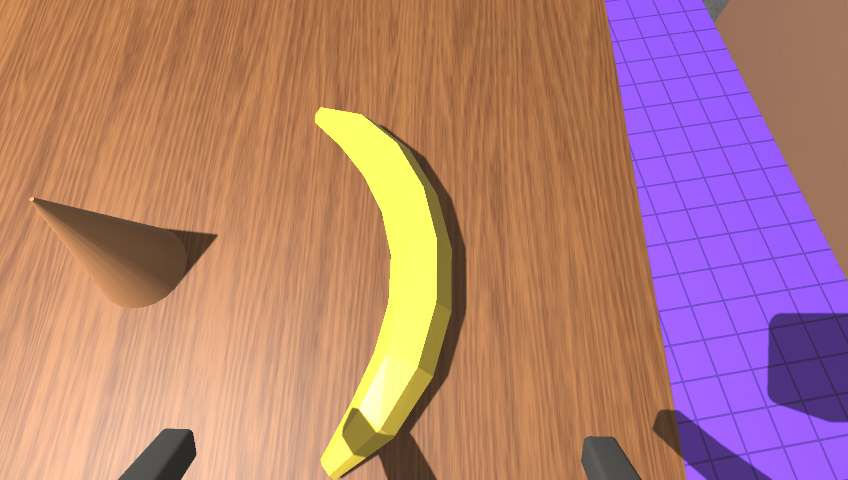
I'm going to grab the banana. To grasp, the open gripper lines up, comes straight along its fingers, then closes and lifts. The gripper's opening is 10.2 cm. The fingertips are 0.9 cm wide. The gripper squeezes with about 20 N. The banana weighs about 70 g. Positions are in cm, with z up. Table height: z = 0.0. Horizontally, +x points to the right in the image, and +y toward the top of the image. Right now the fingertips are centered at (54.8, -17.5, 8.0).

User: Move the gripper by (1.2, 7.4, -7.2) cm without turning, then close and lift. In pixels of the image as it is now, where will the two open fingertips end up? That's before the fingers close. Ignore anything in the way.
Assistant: (319, 266) and (542, 269)

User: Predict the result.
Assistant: It's held firmly, and lifts cleanly.
